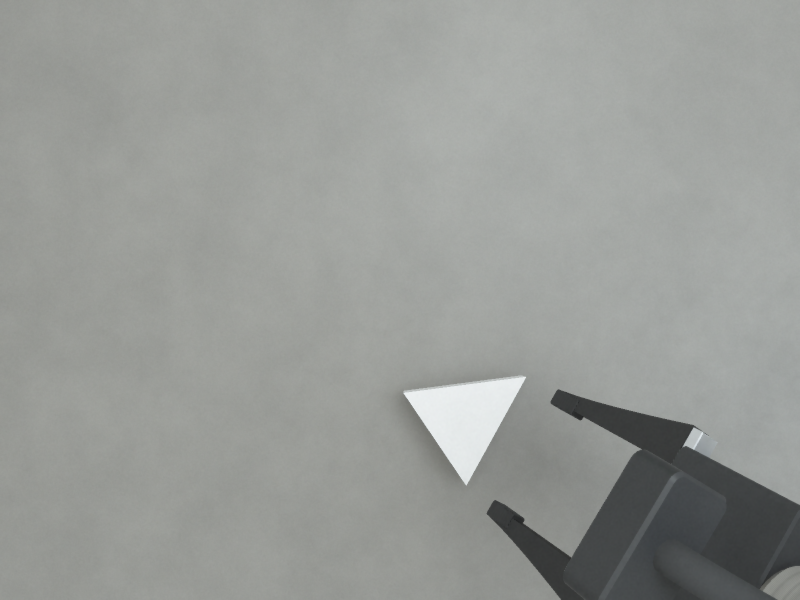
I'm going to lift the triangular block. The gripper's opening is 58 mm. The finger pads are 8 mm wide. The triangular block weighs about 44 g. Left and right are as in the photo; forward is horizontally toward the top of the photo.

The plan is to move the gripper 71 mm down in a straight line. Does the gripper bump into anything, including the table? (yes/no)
no
